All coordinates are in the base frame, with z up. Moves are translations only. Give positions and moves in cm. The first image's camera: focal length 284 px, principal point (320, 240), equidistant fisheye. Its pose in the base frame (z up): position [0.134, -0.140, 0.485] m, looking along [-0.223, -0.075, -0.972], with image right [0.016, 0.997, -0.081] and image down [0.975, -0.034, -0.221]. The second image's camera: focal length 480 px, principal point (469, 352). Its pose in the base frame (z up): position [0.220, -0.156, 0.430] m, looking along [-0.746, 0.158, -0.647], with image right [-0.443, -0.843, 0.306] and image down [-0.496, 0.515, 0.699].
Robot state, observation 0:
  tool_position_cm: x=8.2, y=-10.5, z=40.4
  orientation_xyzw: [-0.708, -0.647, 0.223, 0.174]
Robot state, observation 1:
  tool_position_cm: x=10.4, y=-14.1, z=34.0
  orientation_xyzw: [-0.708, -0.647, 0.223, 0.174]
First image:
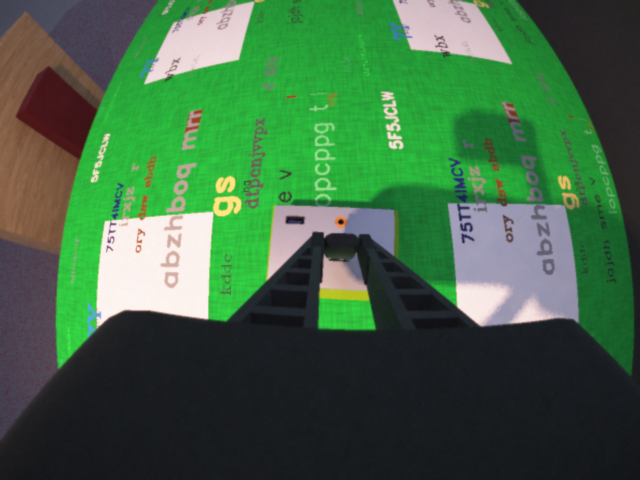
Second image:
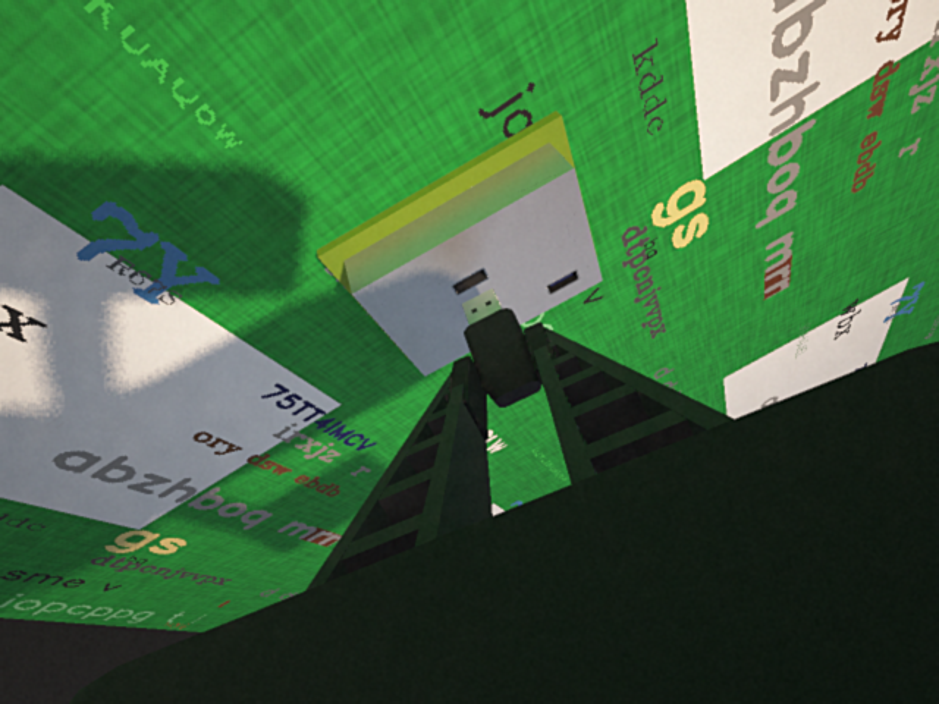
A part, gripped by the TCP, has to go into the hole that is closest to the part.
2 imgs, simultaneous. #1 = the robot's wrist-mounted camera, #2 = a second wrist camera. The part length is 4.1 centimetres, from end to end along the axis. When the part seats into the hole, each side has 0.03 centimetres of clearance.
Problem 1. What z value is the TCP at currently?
34.0
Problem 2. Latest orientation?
[-0.708, -0.647, 0.223, 0.174]
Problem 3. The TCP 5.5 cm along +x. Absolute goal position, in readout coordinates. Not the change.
x=15.9, y=-14.1, z=34.0
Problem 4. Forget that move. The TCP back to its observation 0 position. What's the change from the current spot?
x=-2.2, y=3.6, z=6.4
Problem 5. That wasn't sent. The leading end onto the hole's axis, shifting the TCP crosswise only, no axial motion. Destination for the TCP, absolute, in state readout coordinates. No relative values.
x=10.3, y=-14.1, z=34.0
